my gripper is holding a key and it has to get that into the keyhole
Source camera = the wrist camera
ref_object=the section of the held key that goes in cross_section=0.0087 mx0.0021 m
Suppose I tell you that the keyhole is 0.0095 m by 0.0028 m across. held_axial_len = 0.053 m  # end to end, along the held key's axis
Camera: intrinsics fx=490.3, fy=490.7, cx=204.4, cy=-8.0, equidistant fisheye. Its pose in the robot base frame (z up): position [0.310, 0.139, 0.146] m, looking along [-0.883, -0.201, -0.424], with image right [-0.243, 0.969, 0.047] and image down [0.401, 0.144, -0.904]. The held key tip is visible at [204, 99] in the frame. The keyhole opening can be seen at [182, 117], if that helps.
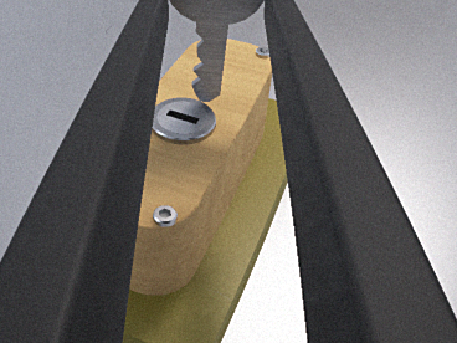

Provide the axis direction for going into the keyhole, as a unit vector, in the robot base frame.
[0.00, 0.00, -1.00]
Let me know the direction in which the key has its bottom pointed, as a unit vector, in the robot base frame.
[-0.01, -0.04, -1.00]
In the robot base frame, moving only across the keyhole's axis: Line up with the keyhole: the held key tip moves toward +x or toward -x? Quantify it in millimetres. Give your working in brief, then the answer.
Move to the right ≈ -6.2 mm, along [-0.23, 0.97, 0.00]
Move further from the camera ≈ -6.8 mm, along [-0.97, -0.23, 0.00]
x: -6.2 × -0.23 + -6.8 × -0.97 = 8.0 mm
=> +x, 8.0 mm
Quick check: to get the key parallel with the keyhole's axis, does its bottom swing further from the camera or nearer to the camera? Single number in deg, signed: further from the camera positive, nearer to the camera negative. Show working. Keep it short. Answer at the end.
If it were straight, the key would be seen about 52° from end-on
It's seen about 51° from end-on
Its rear end leans 52 - 51 = 1° nearer to the camera, so its bottom points further from the camera
=> -1
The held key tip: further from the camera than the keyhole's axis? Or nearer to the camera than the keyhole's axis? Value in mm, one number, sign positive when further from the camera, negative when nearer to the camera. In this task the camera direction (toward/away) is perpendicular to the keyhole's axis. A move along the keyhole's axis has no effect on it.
6.8
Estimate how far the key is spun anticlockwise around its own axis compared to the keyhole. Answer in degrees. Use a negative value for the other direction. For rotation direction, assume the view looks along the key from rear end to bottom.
21
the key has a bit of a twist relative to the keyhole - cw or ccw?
ccw
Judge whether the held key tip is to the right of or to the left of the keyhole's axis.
right
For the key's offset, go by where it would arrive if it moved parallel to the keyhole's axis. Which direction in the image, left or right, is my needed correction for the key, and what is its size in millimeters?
Left, 6.2 mm
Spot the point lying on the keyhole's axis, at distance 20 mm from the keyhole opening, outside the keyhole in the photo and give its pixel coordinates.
[184, 59]
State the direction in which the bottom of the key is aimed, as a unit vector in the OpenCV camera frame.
[-0.08, 0.89, 0.44]
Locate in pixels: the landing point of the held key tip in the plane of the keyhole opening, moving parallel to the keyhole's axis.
[204, 103]
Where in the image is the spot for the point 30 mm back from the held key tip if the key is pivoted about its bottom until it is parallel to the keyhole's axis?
[209, 10]
